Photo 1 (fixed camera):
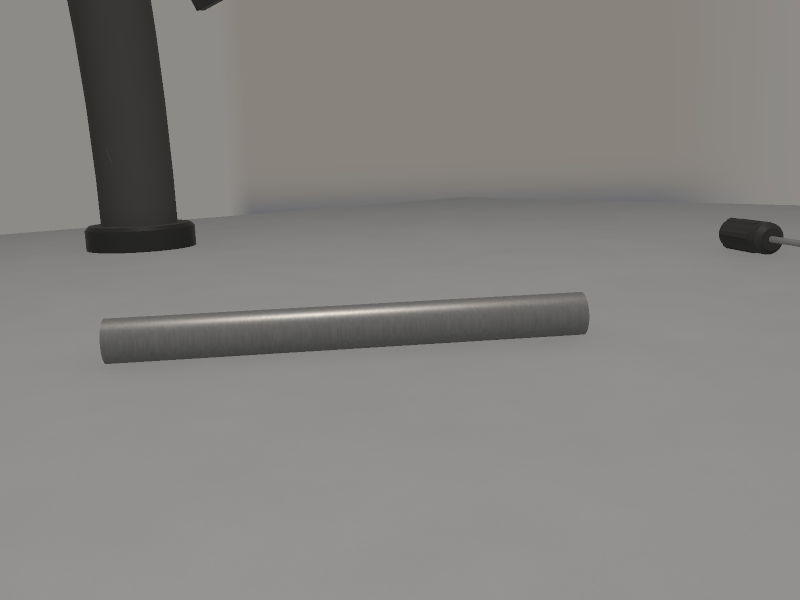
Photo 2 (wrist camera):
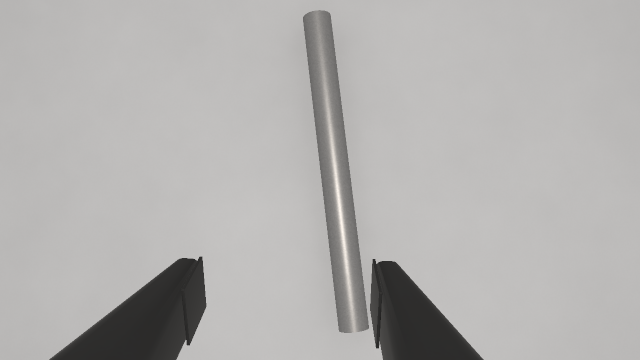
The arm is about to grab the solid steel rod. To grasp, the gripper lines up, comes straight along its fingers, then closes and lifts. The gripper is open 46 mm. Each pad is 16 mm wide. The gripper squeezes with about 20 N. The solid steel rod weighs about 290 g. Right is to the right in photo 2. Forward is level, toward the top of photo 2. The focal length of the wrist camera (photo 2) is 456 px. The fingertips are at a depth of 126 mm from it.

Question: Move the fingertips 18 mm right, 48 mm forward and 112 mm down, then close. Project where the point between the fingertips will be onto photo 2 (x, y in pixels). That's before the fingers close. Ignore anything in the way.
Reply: [338, 168]

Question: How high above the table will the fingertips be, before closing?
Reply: 19 mm

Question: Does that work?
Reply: No

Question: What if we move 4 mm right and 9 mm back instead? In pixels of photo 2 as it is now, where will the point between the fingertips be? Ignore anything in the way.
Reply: [302, 316]
